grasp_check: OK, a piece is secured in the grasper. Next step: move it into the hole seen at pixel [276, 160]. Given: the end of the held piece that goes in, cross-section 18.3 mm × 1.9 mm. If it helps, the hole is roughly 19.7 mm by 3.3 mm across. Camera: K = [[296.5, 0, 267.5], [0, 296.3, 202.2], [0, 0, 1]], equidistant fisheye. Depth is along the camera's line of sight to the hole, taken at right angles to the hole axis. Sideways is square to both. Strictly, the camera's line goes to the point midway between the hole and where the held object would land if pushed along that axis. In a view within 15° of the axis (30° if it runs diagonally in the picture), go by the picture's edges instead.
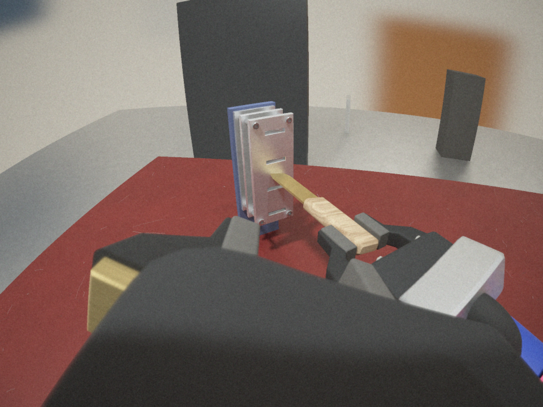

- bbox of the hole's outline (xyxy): [266, 156, 285, 164]
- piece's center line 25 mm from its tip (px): (290, 184)
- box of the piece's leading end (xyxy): [270, 173, 284, 174]
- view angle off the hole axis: 35°
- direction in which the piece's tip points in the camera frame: [-0.45, -0.45, 0.77]
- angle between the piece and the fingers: 0°
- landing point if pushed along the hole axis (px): (277, 173)
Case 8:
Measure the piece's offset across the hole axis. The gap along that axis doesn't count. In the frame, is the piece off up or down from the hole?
down
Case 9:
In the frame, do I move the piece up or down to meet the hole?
up
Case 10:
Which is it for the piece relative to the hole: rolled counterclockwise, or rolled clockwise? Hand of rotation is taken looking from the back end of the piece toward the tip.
clockwise
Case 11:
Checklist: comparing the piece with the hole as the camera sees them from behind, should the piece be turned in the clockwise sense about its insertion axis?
No
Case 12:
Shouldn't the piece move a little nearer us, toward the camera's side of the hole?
Yes
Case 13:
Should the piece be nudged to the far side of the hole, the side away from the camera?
No
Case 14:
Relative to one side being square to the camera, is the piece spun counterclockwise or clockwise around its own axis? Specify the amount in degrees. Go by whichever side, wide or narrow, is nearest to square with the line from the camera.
34° counterclockwise
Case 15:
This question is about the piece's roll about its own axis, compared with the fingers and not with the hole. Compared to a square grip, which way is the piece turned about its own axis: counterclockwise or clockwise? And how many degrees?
12° clockwise
